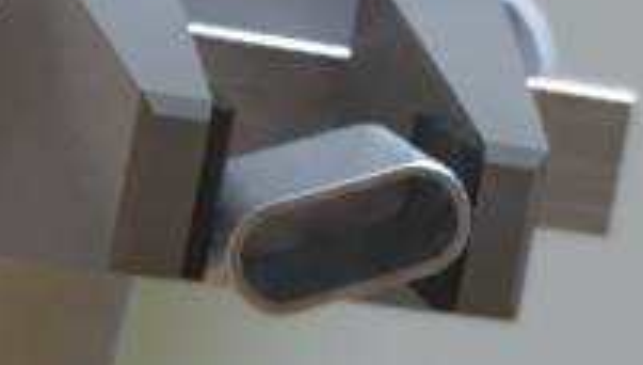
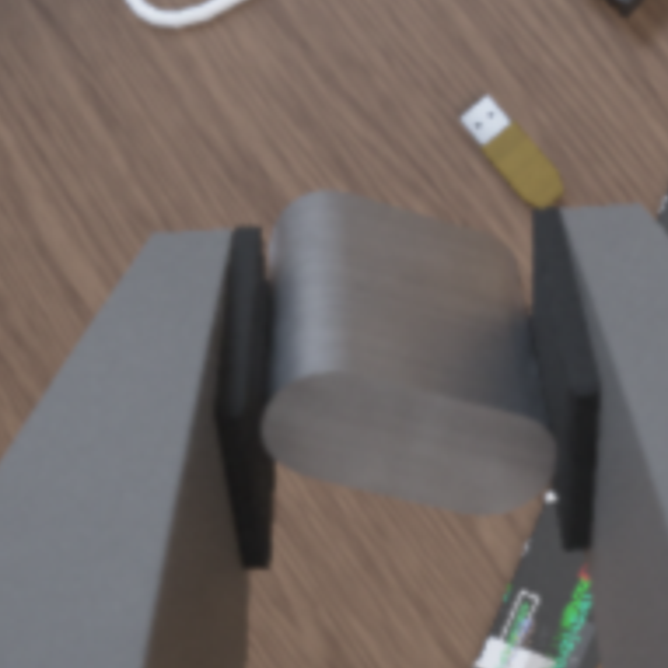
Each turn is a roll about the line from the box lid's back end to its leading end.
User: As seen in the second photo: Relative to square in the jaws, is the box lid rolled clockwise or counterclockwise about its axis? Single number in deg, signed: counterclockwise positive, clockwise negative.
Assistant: -24
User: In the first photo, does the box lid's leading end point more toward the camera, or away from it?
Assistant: toward
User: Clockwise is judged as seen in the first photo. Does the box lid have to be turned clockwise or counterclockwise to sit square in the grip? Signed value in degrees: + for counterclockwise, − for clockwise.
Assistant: -24
